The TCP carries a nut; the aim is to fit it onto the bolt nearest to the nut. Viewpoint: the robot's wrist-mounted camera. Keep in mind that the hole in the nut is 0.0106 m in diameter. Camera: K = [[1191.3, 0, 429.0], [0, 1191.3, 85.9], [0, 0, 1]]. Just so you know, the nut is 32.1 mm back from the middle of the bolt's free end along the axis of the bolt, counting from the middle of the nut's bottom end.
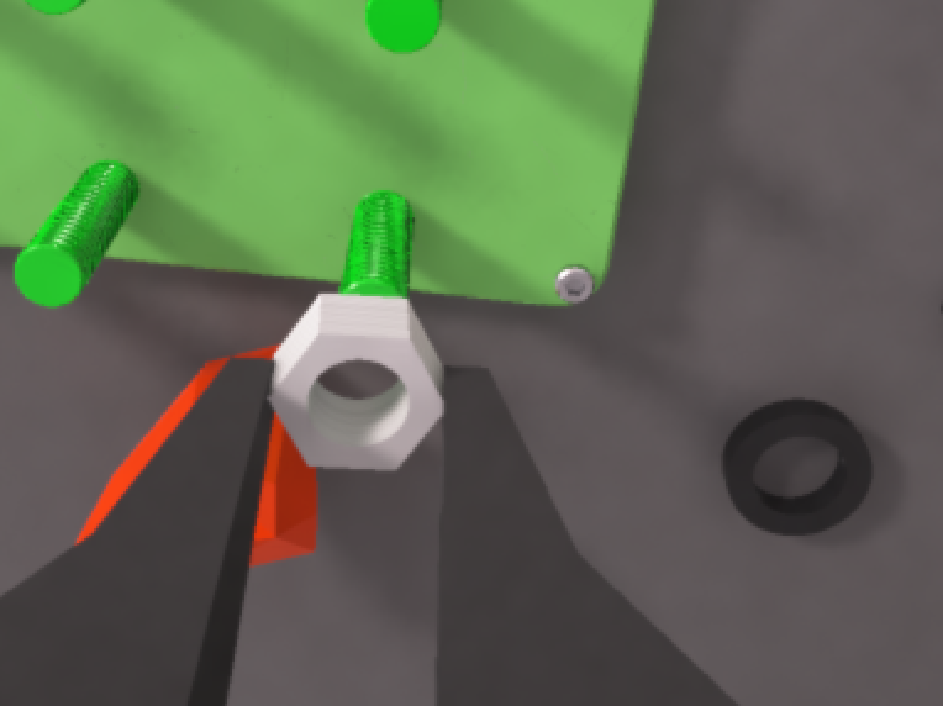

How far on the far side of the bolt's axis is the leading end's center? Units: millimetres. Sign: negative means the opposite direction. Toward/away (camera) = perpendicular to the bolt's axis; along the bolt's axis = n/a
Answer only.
-12.1
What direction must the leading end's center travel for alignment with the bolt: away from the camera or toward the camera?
Away
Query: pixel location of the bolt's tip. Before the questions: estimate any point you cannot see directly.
(371, 311)
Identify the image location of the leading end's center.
(358, 358)
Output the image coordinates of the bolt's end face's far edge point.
(367, 342)
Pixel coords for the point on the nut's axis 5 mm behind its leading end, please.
(358, 384)
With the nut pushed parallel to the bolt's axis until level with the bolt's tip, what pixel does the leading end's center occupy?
(376, 232)
